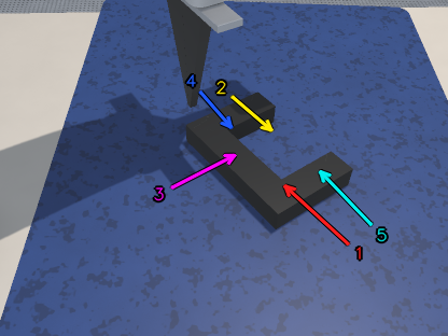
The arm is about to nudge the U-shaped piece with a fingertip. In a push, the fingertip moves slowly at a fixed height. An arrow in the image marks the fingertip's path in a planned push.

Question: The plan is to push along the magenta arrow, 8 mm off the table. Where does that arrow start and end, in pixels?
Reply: From [172, 187] to [234, 155]

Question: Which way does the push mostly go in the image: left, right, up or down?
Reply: right

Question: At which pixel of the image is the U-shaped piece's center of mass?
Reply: [258, 158]

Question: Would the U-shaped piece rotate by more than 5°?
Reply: Yes.
